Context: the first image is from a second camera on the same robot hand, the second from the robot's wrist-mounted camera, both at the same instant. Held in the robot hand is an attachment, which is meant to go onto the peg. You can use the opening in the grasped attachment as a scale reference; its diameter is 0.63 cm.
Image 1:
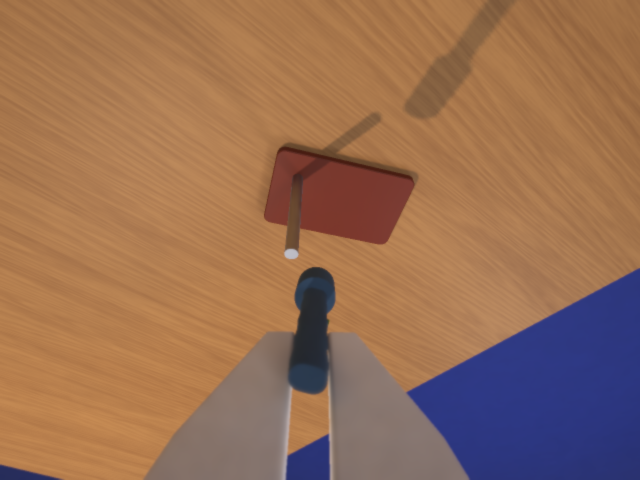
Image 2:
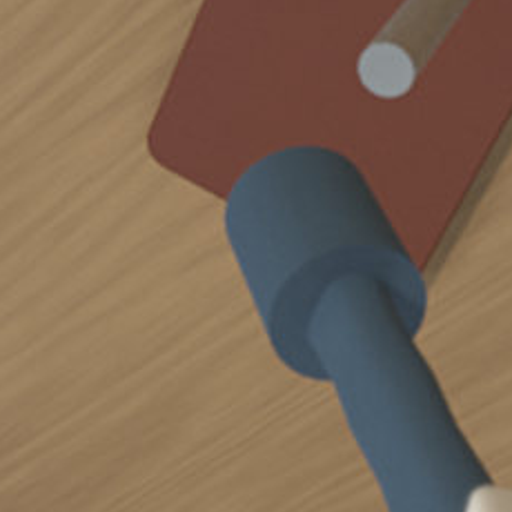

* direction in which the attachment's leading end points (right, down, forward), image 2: [-0.35, -0.52, 0.78]
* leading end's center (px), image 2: (297, 209)
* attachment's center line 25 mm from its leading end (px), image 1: (314, 302)
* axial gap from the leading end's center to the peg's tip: 14.9 mm
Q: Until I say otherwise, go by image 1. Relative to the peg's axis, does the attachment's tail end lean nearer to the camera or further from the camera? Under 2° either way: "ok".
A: nearer
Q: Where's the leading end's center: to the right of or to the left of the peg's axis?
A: right
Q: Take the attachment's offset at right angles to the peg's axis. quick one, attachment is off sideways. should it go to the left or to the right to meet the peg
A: to the left
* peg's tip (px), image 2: (386, 70)
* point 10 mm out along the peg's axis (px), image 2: (359, 104)
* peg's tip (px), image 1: (291, 254)
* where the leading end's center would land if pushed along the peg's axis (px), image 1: (316, 259)
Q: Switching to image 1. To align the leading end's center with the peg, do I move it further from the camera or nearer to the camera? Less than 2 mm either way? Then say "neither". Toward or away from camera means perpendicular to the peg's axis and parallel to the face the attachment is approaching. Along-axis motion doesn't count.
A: nearer
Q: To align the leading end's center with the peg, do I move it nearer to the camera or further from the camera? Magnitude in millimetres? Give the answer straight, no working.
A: 2.7 mm nearer
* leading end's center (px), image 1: (316, 284)
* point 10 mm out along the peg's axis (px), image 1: (289, 270)
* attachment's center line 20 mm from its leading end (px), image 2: (351, 320)
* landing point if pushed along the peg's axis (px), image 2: (339, 152)
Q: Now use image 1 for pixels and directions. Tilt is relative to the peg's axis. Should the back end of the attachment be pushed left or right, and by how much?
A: Right, 2°
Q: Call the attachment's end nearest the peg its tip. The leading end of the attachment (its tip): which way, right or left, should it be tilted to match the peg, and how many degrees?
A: Left, 2°
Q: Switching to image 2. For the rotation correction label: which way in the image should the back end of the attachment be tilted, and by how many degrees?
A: Left, 32°
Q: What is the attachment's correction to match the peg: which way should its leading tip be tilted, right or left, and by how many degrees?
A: Right, 32 degrees
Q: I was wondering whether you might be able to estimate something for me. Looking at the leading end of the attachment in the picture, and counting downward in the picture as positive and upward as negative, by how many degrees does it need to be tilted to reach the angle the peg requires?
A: +6°
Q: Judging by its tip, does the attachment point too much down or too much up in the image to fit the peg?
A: up
